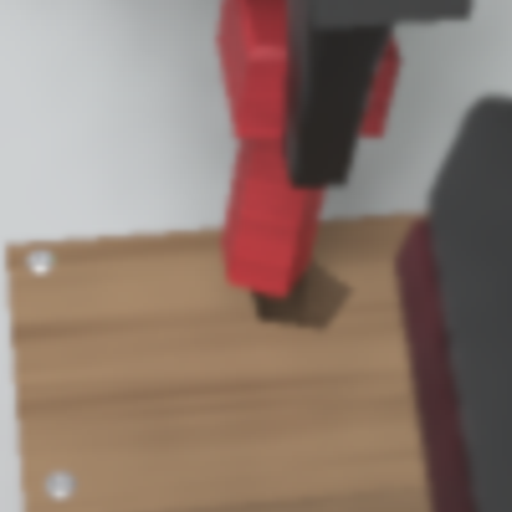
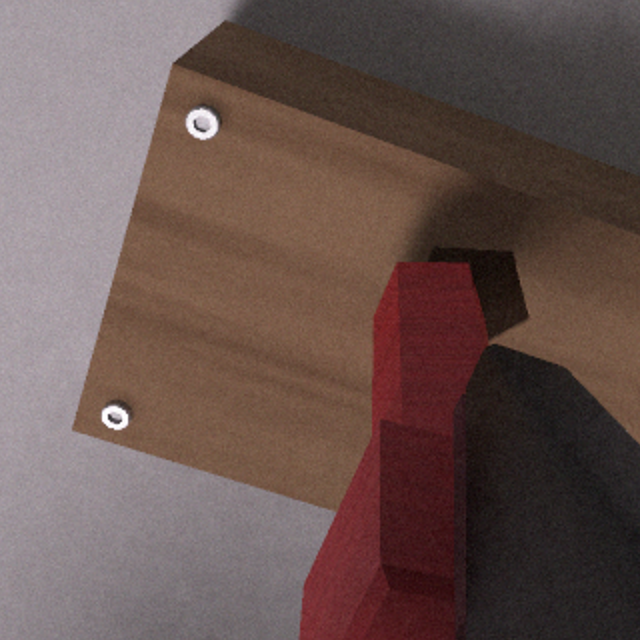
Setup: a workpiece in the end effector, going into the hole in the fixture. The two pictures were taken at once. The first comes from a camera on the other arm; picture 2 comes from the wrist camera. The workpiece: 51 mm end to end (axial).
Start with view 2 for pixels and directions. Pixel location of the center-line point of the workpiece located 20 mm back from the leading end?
[439, 407]

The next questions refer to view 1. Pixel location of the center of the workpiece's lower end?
[261, 266]

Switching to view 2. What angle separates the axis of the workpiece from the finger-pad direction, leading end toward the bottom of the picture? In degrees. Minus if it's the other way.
-4

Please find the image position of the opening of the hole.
[469, 297]

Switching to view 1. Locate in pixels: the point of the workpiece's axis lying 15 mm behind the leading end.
[275, 196]

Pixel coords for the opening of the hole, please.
[298, 293]

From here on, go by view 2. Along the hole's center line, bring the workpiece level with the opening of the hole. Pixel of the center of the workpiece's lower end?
[430, 278]

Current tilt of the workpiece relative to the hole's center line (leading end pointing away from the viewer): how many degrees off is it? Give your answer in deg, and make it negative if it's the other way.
-6

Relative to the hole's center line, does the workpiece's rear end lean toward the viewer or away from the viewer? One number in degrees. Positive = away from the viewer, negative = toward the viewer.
6

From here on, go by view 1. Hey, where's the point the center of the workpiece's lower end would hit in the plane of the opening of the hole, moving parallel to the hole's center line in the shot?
[260, 292]

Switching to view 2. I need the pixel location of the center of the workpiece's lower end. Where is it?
[429, 299]

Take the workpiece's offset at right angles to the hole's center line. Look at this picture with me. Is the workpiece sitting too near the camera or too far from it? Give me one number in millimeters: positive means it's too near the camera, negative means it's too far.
+2.8 mm

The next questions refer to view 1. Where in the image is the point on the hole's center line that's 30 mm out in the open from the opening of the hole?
[306, 143]

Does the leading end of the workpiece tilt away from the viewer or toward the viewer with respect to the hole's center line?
Away

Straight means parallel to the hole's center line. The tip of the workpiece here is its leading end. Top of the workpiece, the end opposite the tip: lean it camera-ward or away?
Away
